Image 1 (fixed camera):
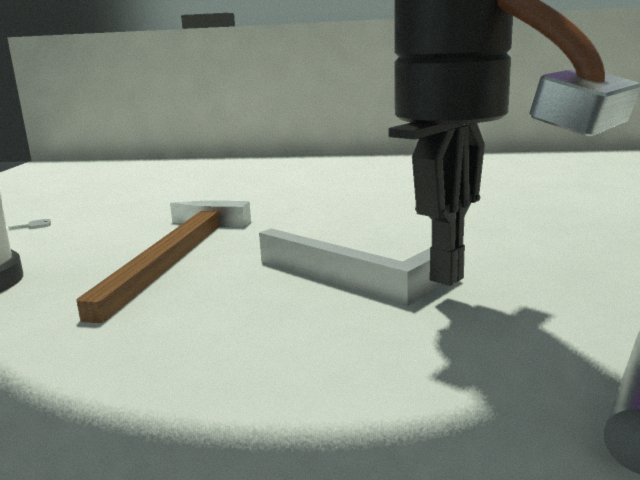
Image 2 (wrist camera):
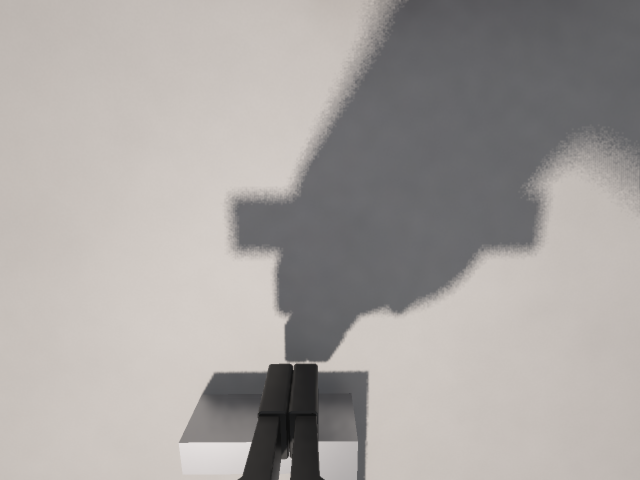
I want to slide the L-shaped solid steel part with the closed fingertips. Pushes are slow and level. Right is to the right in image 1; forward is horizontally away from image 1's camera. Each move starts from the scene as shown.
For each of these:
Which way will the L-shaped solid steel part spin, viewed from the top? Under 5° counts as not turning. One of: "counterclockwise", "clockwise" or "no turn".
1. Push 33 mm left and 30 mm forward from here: no turn
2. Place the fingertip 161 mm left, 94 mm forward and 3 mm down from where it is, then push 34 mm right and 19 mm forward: clockwise
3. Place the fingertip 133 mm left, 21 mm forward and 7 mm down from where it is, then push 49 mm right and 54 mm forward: clockwise
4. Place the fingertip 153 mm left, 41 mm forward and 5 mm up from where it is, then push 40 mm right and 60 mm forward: clockwise
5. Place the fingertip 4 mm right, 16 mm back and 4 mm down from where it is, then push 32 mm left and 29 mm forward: no turn
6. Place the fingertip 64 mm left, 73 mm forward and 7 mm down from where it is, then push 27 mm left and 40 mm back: counterclockwise
